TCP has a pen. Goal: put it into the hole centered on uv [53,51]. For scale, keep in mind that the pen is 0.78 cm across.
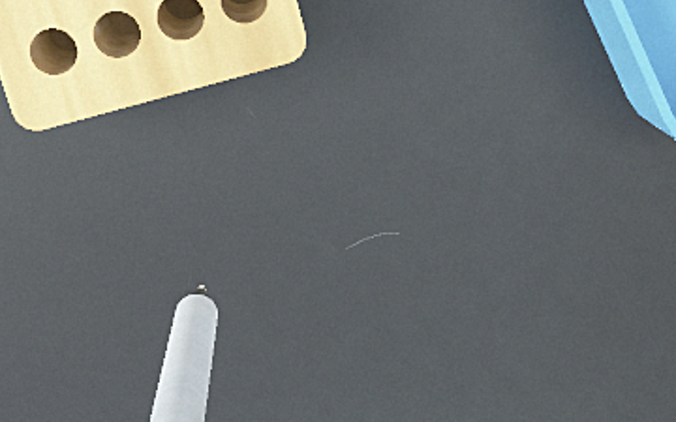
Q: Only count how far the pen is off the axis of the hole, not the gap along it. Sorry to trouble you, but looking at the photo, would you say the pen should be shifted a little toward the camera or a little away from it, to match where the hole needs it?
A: toward

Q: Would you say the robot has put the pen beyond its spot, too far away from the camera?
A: Yes

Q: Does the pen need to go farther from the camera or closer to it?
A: Closer to the camera, by 28.0 mm.

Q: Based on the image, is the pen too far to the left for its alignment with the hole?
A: No

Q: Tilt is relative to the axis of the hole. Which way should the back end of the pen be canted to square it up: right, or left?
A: It should be canted right.

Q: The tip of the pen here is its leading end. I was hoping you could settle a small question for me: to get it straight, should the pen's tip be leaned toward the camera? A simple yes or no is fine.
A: Yes

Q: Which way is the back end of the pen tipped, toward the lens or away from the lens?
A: Toward the lens

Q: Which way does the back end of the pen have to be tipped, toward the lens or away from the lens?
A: Away from the lens
